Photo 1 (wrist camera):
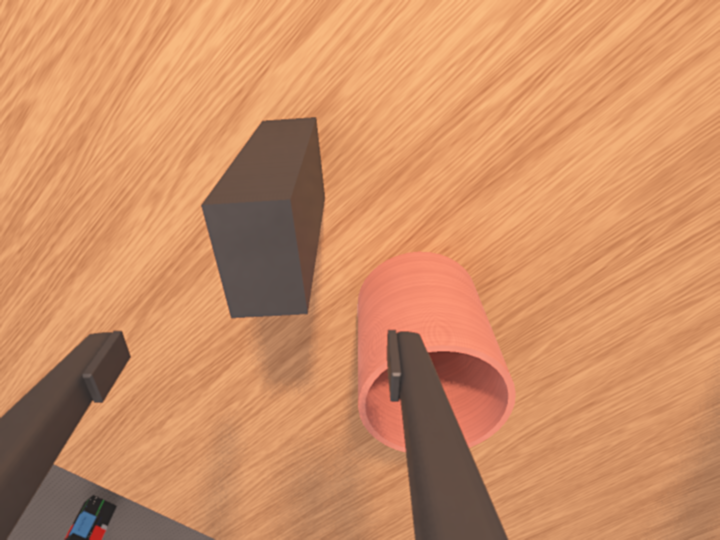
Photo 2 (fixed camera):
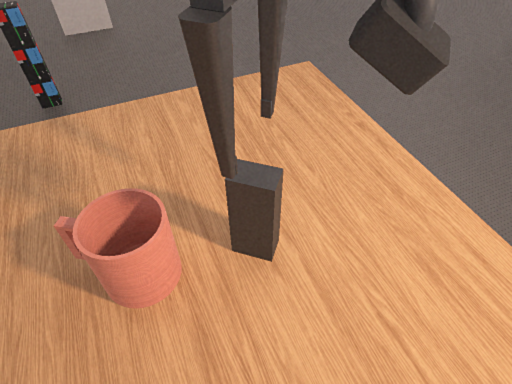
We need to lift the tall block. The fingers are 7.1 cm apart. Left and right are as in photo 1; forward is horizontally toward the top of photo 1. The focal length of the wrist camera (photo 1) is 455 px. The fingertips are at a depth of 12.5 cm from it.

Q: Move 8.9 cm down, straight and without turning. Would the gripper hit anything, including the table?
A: No

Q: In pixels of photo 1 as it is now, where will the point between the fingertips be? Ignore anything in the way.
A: (294, 209)
